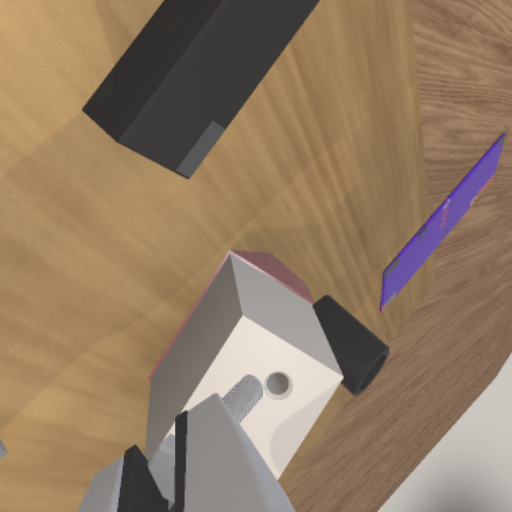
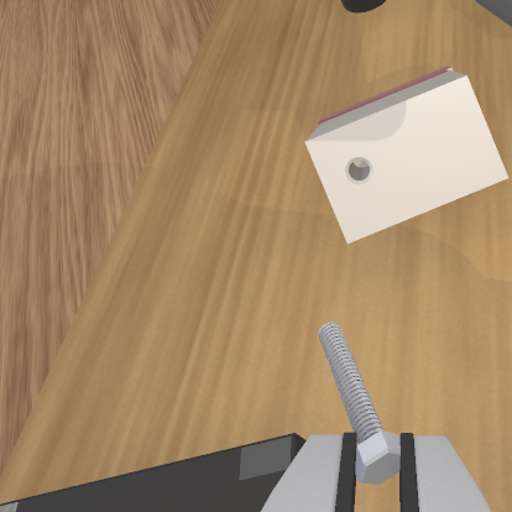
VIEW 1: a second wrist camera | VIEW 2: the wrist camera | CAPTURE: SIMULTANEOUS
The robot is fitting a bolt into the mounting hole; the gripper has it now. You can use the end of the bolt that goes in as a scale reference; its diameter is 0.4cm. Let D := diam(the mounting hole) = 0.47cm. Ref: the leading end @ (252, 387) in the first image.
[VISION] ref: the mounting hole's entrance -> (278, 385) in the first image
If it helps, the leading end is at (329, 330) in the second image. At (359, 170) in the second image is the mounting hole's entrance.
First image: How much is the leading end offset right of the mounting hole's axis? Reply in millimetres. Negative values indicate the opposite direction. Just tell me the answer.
-4.5

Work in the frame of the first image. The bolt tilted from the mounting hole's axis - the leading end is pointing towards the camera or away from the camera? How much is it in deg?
Away, 12°

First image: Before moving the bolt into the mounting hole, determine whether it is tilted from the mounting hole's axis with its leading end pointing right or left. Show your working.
Leading end at (252, 387)
20 mm back along its center line: (186, 458)
If it were straight, that would be at (271, 486)
The difference has a component of 78.9 px left
At about 8.01 px/mm, that's 78.9 / 8.01 = 9.9 mm
Its rear end leans asin(9.9 / 20) = 30° that way, so its leading end points right
Final answer: Right

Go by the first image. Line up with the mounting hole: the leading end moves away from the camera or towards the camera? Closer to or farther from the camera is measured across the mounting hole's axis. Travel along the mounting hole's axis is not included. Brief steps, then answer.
The first image: leading end at (252, 387), mounting hole at (278, 385)
The second image: leading end at (329, 330), mounting hole at (359, 170)
Let g be the gap along the axis, d the offset away from the first image's camera, and s the offset to the right in the first image
s ≈ -4.5 mm
In the first image it looks -0.7 mm out along the axis: 0.54 g + 0.84 d + 0.02 s = -0.7
In the second image it looks 26.7 mm out along the axis: 0.21 g - 0.96 d - 0.17 s = 26.7
Solving: g = 30.5 mm, d = -20.3 mm
Final answer: Away
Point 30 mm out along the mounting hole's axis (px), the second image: (350, 208)
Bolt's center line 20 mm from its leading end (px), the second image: (372, 441)
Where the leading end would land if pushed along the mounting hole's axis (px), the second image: (342, 262)
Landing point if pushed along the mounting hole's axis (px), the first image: (235, 296)
